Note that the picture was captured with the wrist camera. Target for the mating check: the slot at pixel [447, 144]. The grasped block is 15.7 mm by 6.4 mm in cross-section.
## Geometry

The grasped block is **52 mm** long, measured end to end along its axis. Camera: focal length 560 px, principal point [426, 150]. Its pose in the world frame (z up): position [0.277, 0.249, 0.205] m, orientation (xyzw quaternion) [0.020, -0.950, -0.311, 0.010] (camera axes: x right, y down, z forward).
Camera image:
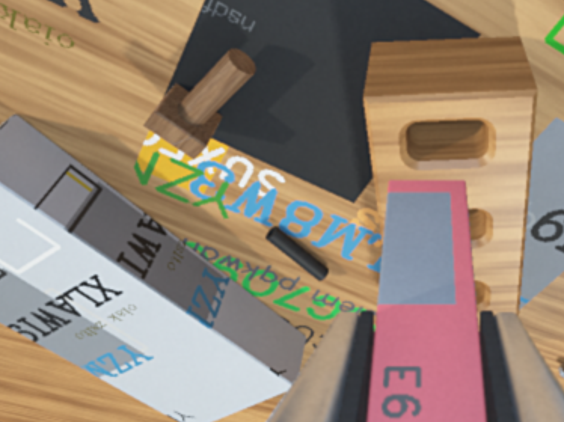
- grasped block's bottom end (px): [427, 191]
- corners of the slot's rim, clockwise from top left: [404, 126], [489, 122], [488, 162], [407, 165]
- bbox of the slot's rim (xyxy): [404, 122, 489, 165]
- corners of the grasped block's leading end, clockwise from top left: [388, 178], [465, 179], [464, 202], [389, 202]
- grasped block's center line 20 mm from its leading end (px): [427, 264]
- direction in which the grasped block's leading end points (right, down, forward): [0.00, -0.59, 0.81]
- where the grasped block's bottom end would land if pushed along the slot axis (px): [426, 101]
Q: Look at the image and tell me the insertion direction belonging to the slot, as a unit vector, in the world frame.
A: [0.00, 0.00, -1.00]
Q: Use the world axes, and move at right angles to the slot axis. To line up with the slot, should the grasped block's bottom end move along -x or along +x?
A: -x
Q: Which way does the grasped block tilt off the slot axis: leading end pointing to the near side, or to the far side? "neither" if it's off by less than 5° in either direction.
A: neither
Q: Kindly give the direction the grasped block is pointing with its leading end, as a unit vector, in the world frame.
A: [-0.01, 0.00, -1.00]
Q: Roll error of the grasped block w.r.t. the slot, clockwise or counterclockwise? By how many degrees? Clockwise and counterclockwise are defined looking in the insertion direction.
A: 3° clockwise
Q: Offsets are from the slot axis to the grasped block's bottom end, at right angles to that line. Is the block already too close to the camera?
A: Yes
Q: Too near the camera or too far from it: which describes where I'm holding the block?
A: Too near the camera.
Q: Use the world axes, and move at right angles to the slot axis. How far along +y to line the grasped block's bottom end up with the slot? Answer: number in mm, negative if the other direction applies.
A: 14
